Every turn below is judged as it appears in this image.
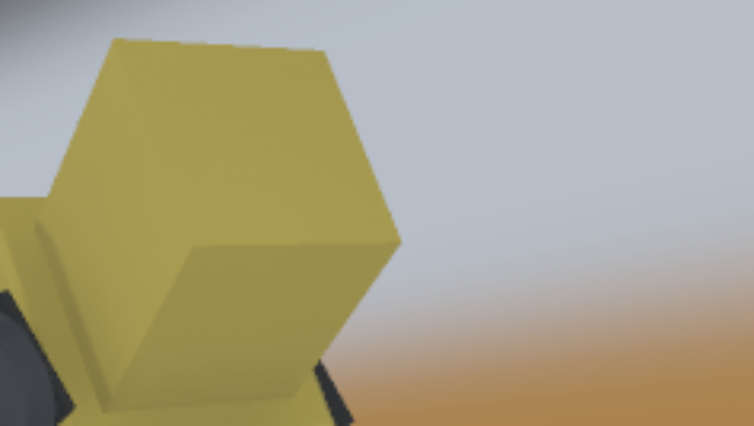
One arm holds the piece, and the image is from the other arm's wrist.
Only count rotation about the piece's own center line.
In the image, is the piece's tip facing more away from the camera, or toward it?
toward
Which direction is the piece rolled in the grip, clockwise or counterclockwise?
clockwise
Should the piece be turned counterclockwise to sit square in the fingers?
yes
